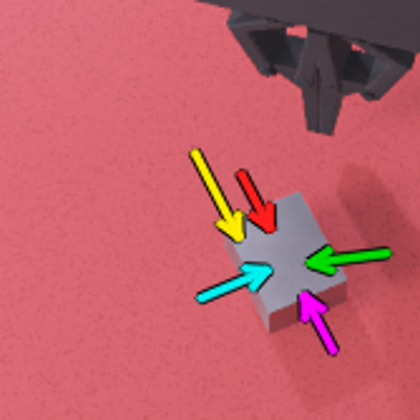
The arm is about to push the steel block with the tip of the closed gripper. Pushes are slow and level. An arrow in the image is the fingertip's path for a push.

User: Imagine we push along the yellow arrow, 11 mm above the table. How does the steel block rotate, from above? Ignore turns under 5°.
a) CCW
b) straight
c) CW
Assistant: a
